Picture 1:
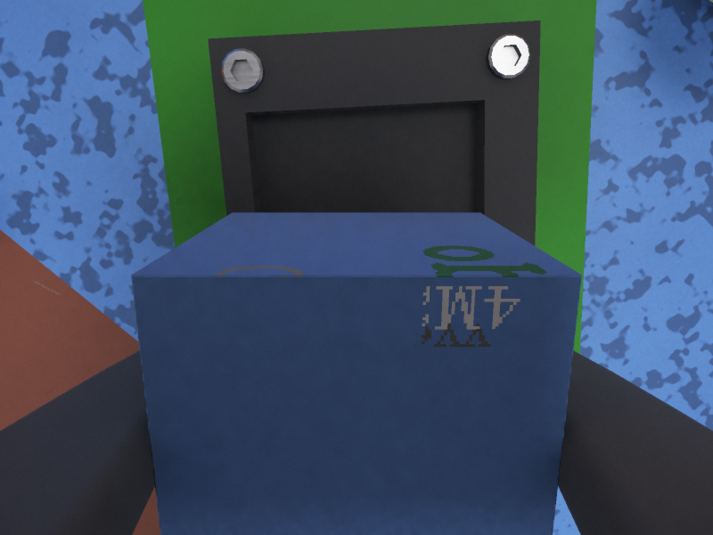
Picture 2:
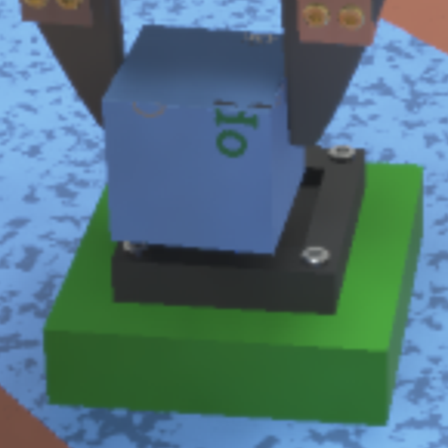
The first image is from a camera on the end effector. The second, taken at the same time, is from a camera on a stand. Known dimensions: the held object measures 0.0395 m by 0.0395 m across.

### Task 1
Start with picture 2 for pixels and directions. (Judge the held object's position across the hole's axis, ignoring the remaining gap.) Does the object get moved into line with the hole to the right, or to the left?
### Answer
right

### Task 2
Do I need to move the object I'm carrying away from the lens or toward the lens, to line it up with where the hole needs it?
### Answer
I need to move it away from the lens.

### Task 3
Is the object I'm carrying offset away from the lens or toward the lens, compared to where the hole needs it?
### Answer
It's offset toward the lens.

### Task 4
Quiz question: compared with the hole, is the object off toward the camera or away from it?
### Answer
Toward it

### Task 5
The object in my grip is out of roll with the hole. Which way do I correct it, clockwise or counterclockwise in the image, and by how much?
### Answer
Counterclockwise, by 3°.

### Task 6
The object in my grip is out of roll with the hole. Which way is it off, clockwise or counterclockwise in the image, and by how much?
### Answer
Clockwise, by 3°.

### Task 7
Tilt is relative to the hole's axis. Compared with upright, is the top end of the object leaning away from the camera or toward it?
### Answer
toward

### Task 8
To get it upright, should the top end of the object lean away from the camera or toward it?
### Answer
away

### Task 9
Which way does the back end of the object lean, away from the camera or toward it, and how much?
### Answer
Toward the camera, 2 degrees.
